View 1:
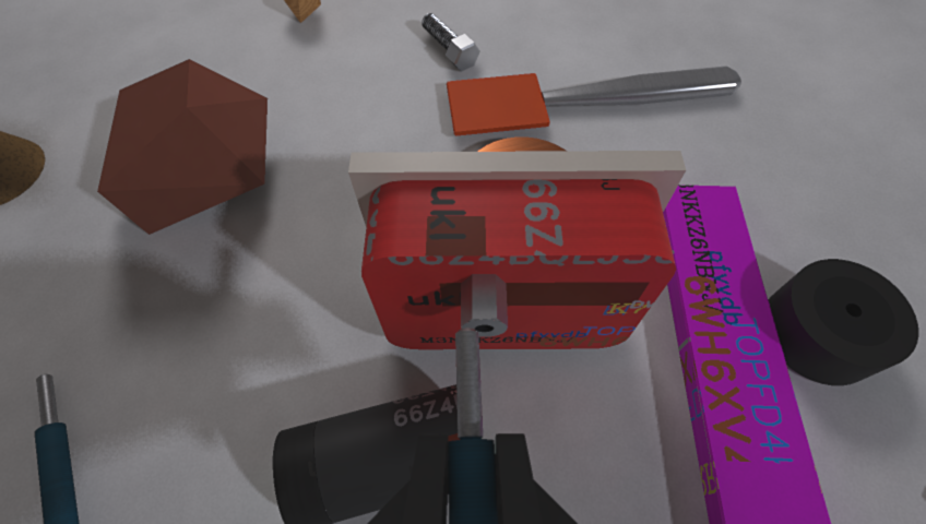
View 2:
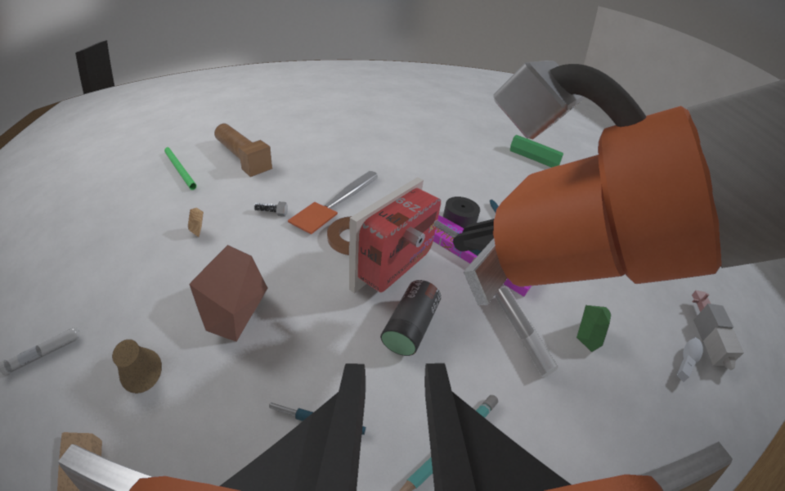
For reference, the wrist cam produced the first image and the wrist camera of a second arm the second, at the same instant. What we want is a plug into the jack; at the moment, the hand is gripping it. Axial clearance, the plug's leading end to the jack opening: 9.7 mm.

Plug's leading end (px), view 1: [466, 330]
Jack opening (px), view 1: [484, 328]
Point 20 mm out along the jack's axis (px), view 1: [486, 421]
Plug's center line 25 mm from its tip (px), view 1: [472, 490]
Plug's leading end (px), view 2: [435, 222]
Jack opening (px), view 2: [420, 240]
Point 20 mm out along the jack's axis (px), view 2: [445, 254]
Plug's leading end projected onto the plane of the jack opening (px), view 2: [422, 216]
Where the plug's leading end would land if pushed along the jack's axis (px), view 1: [466, 280]
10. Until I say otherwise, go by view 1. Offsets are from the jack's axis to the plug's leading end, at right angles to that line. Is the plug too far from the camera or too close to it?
Too close to the camera, by 22.8 mm.
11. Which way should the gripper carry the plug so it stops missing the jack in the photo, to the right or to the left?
It should carry it to the right.
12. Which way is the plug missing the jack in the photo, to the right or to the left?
It's missing it to the left.
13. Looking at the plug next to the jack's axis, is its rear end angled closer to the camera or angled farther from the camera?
Farther
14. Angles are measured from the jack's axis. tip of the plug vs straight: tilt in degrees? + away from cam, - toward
-6°
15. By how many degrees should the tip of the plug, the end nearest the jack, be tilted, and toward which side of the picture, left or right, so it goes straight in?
2° to the right
